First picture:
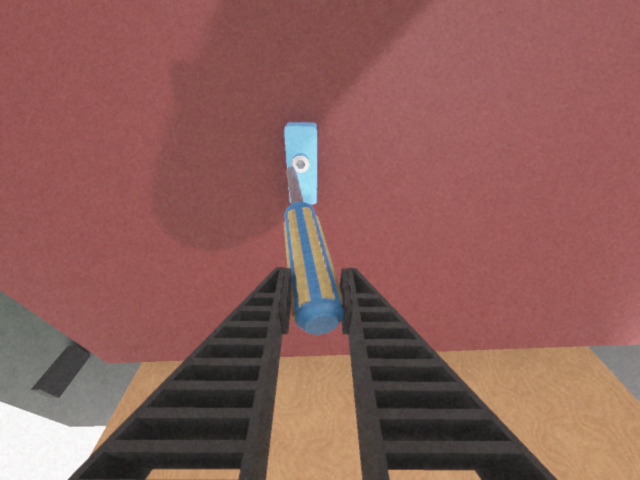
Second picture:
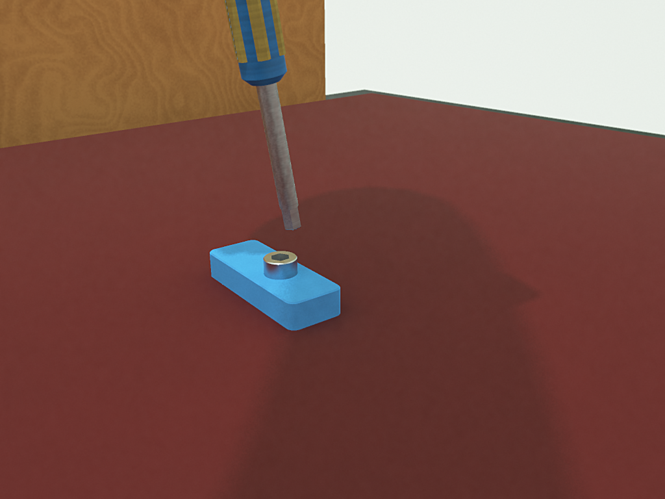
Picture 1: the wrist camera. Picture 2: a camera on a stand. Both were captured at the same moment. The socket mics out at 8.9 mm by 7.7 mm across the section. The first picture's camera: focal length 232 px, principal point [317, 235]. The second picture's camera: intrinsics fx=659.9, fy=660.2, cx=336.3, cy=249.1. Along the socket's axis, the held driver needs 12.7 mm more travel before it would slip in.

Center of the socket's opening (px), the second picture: [280, 257]
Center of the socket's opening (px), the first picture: [300, 164]
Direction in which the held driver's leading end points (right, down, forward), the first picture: [-0.17, -0.62, 0.77]
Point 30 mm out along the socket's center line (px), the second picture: [277, 192]
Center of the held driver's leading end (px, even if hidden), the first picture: [291, 170]
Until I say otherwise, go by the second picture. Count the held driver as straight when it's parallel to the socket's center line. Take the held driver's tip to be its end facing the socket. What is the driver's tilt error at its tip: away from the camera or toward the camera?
The tip is off by 5° away from the camera.
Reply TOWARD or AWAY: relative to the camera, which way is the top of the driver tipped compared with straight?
TOWARD
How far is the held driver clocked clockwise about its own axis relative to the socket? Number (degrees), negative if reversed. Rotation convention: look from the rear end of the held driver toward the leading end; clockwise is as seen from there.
0
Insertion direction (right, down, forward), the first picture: [0.00, -0.62, 0.78]
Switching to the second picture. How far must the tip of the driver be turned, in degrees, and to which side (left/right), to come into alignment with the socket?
8 degrees, left
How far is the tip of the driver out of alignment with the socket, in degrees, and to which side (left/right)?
8 degrees, right
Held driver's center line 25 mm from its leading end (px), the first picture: [293, 183]
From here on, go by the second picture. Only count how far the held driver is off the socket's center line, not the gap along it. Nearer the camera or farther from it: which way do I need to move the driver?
Nearer the camera.
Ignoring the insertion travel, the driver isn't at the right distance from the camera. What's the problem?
It's too far from the camera.
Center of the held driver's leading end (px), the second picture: [292, 226]
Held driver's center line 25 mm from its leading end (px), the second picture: [283, 174]
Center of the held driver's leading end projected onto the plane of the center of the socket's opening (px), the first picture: [292, 164]
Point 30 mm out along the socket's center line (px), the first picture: [298, 179]
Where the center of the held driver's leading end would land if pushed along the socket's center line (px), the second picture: [293, 253]
